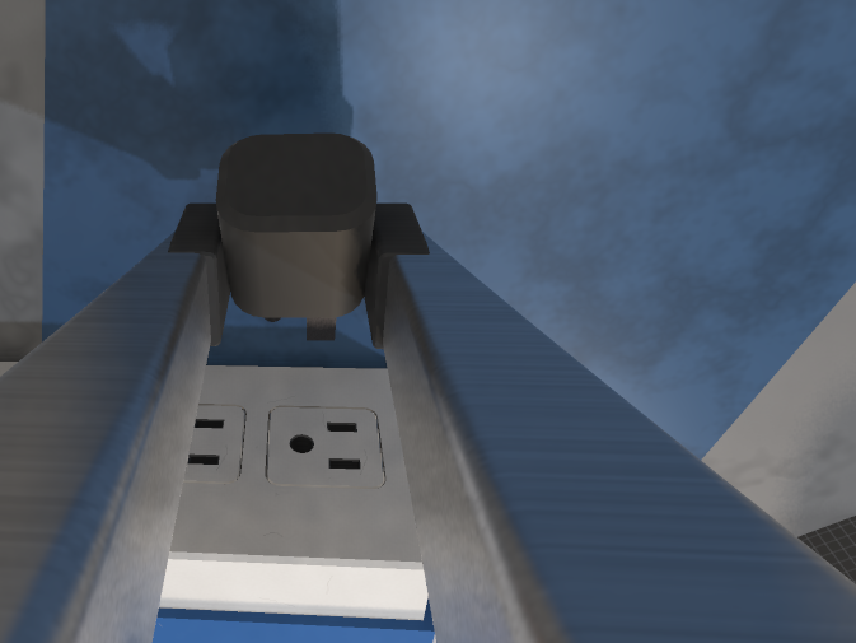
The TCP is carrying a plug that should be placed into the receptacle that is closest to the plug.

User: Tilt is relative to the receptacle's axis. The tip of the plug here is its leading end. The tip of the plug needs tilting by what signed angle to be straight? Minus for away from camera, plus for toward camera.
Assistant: +21°
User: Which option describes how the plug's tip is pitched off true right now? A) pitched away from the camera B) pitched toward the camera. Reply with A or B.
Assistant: A
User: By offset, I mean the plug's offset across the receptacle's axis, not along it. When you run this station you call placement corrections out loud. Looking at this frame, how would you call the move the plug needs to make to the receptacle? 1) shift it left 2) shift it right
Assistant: 2
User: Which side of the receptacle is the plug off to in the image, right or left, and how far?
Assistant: Left, 7 mm
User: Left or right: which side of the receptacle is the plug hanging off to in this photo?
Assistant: left
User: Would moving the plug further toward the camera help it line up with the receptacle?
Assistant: Yes
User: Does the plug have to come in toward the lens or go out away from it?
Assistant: in
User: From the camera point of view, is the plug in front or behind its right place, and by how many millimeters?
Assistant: Behind, 1 mm
